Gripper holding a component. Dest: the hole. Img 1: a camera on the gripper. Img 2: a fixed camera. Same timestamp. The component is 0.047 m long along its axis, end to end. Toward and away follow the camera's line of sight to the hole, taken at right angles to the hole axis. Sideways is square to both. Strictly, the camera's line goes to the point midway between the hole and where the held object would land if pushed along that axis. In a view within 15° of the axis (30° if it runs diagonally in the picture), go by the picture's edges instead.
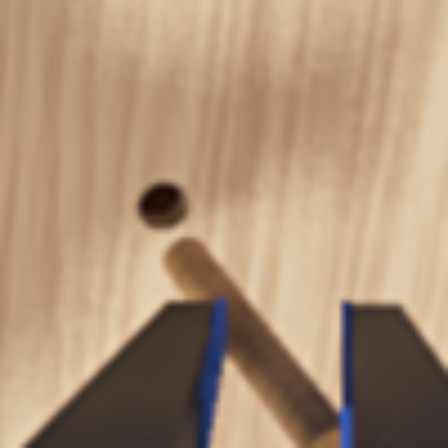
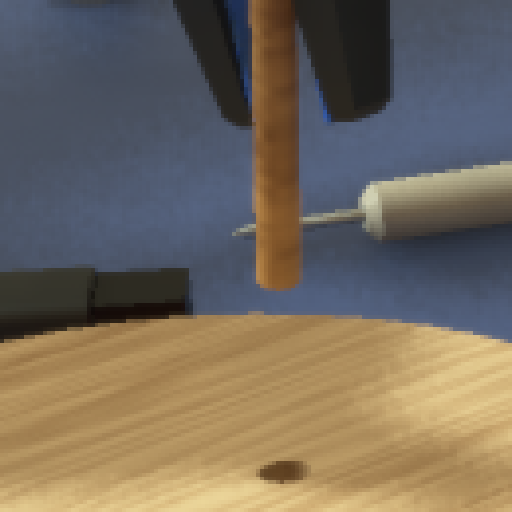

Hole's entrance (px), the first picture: [163, 206]
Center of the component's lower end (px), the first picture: [185, 259]
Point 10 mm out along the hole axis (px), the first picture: [174, 232]
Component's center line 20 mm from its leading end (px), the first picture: [242, 333]
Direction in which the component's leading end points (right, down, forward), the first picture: [-0.37, -0.42, 0.83]
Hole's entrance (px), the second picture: [285, 471]
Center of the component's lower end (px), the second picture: [278, 278]
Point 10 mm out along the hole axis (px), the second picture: [279, 403]
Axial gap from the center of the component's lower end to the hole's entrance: 26.5 mm
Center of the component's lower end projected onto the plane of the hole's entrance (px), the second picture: [294, 462]
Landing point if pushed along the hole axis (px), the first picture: [154, 188]
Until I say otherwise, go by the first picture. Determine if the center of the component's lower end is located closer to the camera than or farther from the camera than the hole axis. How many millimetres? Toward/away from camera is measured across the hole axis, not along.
3.0 mm closer
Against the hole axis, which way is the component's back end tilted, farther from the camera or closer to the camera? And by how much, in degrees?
8 deg farther
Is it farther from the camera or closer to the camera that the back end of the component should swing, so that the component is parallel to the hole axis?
Closer
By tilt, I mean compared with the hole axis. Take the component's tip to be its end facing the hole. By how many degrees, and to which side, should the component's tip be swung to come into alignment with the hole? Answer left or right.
7 degrees, right
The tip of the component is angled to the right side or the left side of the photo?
It is angled to the left side.
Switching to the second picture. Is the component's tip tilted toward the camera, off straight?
No.
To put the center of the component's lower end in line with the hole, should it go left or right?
Left
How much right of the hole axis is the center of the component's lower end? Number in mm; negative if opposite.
+1.3
